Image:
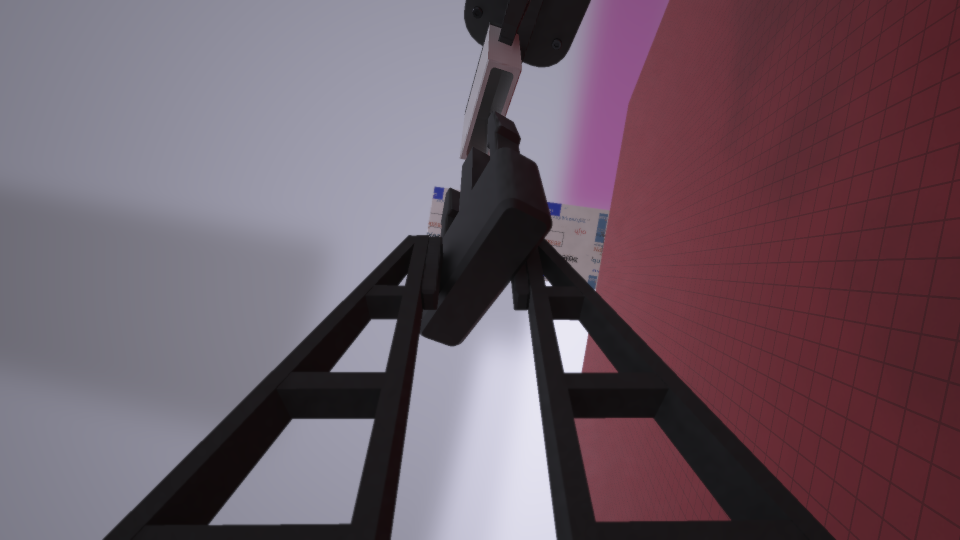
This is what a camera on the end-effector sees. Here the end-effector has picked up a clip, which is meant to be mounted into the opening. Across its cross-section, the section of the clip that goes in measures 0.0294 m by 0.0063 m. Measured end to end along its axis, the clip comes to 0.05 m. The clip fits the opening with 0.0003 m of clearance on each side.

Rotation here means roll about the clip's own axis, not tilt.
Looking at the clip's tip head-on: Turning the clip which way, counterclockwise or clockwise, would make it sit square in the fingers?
clockwise
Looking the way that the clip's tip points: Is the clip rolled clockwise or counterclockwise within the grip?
clockwise
